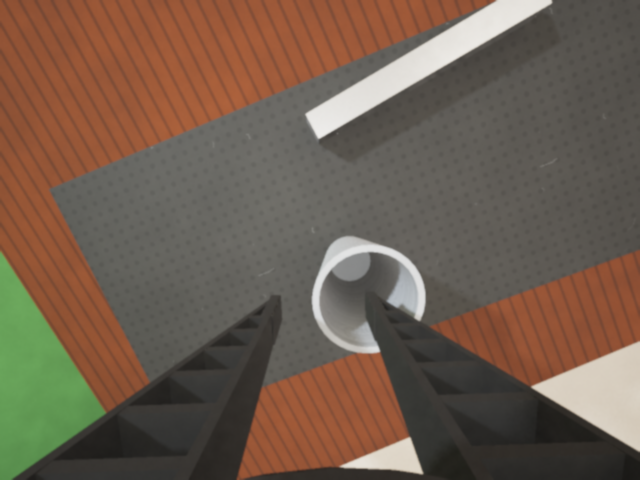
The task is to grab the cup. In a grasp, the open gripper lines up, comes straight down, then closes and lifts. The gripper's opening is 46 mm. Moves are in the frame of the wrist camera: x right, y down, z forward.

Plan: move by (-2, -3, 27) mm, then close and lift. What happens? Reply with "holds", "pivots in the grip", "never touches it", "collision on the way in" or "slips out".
holds

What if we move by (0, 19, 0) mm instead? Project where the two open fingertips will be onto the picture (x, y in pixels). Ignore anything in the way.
(281, 342) and (365, 339)

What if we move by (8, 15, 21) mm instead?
(298, 324) and (372, 321)

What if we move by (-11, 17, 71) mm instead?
(279, 308) and (336, 305)

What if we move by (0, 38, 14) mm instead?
(284, 364) and (361, 361)

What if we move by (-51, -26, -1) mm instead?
(189, 261) and (273, 258)

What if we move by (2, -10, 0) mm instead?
(285, 289) and (369, 286)

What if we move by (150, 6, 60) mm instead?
(489, 297) and (549, 294)

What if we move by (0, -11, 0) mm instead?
(281, 288) and (365, 285)
